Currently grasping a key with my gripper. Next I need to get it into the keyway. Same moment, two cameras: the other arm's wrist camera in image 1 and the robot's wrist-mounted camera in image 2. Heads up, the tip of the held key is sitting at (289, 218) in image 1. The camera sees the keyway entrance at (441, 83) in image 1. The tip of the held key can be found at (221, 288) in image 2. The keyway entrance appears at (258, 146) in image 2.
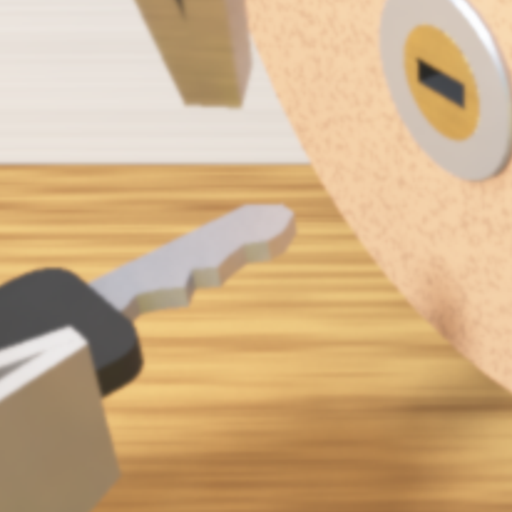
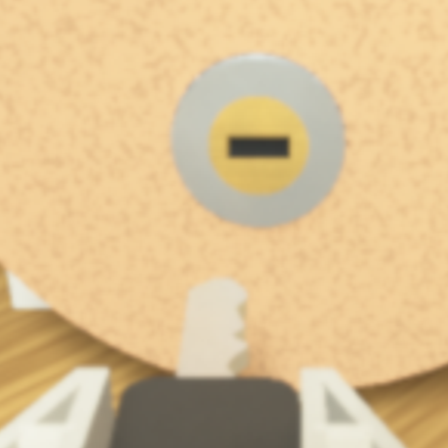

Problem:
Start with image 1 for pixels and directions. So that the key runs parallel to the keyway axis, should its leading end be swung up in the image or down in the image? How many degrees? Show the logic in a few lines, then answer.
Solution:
Leading end at (289, 218)
20 mm back along its center line: (137, 295)
If it were straight, that would be at (134, 288)
The difference has a component of 7.7 px down in the image
At about 9.31 px/mm, that's 7.7 / 9.31 = 0.8 mm
Its back end leans asin(0.8 / 20) = 2° that way, so its leading end points up in the image
Answer: down, 2°
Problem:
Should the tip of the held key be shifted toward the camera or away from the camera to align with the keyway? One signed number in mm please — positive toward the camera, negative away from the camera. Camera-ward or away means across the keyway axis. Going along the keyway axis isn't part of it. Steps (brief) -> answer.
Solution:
Image 1: leading end at (289, 218), keyway at (441, 83)
Image 2: leading end at (221, 288), keyway at (258, 146)
Let g be the gap along the axis, d the offset away from image 1's camera, and s the offset downward in image 1
s ≈ 7.2 mm
In image 1 it looks 22.0 mm out along the axis: 0.85 g + 0.52 d - 0.01 s = 22.0
In image 2 it looks -2.5 mm across the axis (right is positive): -0.72 d + 0.69 s = -2.5
Solving: g = 19.6 mm, d = 10.4 mm
Answer: 10.4
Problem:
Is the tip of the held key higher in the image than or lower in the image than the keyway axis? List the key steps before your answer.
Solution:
Leading end at (289, 218), keyway at (441, 83)
Gap along the axis ≈ 19.6 mm
Pushed straight in, it lands at (424, 156)
Its miss has a component of 61.0 px down in the image
Scale that way ≈ 8.51 px/mm
Offset = 61.0 / 8.51 = 7.2 mm
Answer: lower
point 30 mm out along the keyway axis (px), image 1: (217, 178)
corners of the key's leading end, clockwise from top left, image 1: (281, 204), (293, 212), (296, 232), (284, 223)
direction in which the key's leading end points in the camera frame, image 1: [0.74, -0.41, 0.53]
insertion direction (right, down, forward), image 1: [0.76, -0.37, 0.54]
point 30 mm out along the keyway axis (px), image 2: (246, 238)
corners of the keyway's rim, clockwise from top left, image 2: (226, 134), (289, 135), (289, 158), (227, 158)
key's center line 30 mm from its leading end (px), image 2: (209, 422)
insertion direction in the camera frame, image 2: [0.02, -0.59, 0.81]
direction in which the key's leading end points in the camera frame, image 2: [0.00, -0.62, 0.79]
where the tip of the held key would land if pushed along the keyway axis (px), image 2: (231, 225)
